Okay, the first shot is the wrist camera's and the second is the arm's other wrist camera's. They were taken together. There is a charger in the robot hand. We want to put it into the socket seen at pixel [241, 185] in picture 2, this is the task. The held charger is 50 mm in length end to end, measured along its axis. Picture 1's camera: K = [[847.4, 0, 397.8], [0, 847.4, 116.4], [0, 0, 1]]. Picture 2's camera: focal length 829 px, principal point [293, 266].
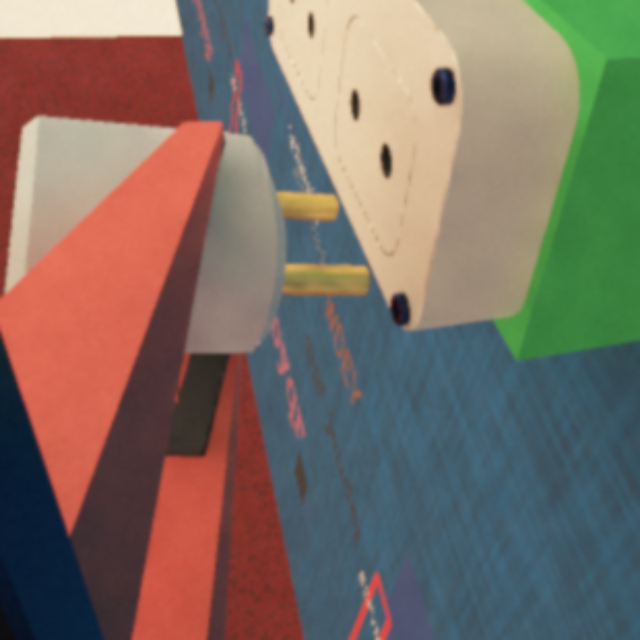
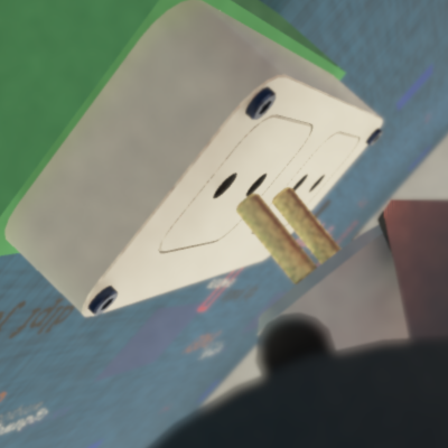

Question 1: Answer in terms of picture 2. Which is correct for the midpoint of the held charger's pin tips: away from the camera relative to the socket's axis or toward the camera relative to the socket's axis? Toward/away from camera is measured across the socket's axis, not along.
toward

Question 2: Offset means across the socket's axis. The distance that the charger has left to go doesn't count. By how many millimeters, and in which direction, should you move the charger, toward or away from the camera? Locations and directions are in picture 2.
23.3 mm away from the camera

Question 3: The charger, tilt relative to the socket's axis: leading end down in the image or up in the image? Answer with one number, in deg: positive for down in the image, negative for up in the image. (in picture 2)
-9

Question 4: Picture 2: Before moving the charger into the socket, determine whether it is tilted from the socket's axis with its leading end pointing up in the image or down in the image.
up

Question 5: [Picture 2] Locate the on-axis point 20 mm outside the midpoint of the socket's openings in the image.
[317, 255]

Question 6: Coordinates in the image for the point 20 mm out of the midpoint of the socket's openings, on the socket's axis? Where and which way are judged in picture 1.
[260, 138]

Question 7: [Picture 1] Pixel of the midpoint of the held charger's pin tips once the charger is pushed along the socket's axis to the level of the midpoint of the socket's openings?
[405, 236]

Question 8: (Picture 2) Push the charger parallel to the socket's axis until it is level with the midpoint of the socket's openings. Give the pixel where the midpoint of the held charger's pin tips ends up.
[222, 158]

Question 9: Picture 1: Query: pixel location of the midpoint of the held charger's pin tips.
[349, 242]

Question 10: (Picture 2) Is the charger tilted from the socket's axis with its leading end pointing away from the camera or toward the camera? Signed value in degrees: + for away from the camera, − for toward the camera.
-3

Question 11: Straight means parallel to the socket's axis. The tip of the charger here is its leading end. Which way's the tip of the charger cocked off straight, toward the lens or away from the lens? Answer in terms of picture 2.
Toward

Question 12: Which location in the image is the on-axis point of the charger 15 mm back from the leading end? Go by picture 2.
[321, 267]

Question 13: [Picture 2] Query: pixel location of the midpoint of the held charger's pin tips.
[264, 196]

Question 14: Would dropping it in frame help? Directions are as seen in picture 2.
Yes

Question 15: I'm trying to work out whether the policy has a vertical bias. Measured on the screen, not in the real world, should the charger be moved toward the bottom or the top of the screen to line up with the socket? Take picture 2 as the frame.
Bottom

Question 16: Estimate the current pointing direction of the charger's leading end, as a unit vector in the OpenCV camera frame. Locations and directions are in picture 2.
[-0.62, -0.78, 0.06]

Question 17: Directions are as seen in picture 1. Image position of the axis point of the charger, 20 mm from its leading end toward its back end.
[226, 237]

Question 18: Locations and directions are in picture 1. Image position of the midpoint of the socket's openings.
[369, 131]

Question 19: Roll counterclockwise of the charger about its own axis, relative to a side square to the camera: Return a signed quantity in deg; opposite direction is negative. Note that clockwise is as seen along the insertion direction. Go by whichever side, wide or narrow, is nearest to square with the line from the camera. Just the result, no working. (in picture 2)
+16
